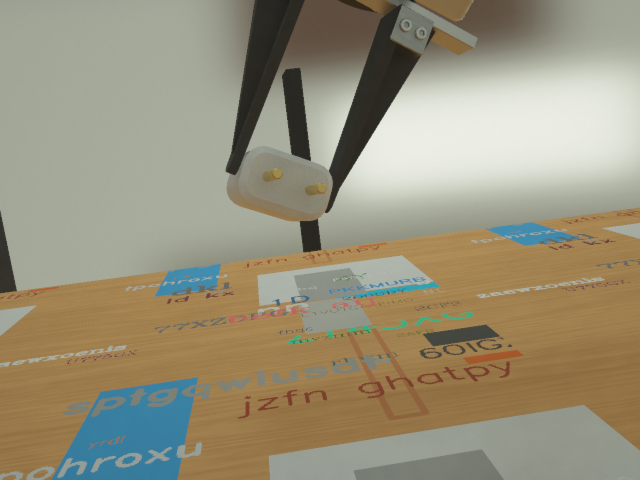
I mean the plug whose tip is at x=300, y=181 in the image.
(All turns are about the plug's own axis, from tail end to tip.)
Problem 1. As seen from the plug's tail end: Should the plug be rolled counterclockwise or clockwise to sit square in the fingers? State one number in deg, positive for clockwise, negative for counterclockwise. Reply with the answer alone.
-5
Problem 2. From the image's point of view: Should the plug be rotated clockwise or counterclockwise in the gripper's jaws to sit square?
Clockwise
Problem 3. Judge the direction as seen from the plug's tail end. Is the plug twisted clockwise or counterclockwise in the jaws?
Clockwise
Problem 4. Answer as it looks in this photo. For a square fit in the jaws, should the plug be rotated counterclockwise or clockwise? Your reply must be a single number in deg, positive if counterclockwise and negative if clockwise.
-5
